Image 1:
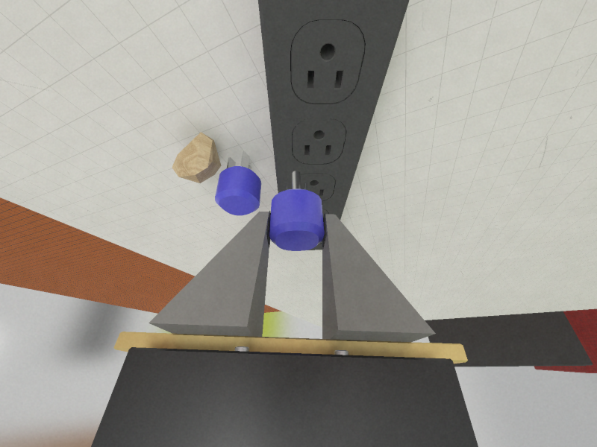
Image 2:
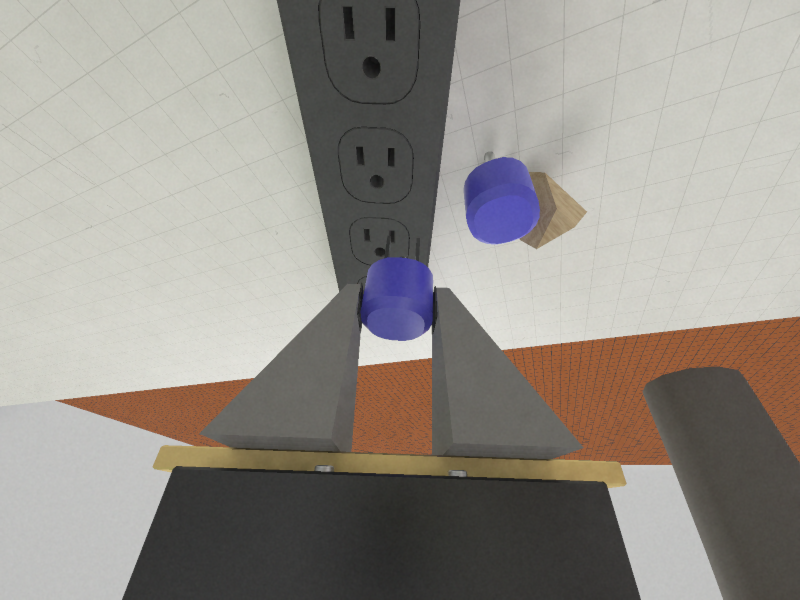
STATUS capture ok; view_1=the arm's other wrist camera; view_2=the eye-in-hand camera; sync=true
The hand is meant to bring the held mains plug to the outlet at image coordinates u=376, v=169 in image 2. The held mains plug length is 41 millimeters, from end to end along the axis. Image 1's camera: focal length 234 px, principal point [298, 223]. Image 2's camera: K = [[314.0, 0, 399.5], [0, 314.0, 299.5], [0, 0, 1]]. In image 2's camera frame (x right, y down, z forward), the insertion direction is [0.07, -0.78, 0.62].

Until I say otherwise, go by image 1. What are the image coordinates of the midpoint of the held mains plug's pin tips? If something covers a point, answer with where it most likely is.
[296, 180]

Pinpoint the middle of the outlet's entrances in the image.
[313, 188]

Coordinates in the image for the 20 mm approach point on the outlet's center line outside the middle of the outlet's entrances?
[315, 211]

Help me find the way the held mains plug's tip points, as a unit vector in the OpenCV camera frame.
[-0.02, -0.85, 0.52]

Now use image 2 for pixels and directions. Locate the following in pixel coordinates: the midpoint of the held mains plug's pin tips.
[403, 250]

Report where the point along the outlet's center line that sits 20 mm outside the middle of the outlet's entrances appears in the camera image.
[369, 196]

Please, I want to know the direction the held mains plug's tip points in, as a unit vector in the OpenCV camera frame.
[0.08, -0.79, 0.61]

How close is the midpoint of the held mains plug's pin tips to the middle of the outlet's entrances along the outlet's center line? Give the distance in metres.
0.017 m

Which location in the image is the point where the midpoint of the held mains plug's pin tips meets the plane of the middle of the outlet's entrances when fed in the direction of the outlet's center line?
[405, 226]

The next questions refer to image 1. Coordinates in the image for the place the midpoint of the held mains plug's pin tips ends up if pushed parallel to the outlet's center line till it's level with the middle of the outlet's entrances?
[295, 159]

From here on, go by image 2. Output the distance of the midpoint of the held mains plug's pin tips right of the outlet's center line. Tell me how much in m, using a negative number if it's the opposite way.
0.017

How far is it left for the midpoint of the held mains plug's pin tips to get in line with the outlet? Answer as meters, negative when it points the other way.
0.017

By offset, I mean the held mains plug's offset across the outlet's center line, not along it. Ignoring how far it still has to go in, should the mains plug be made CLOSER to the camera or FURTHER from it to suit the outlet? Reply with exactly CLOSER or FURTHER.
CLOSER

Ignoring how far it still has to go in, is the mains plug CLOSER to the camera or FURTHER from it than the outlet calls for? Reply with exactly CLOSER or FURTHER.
FURTHER

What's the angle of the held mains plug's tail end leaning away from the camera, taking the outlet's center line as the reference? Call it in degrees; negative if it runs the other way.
0.9
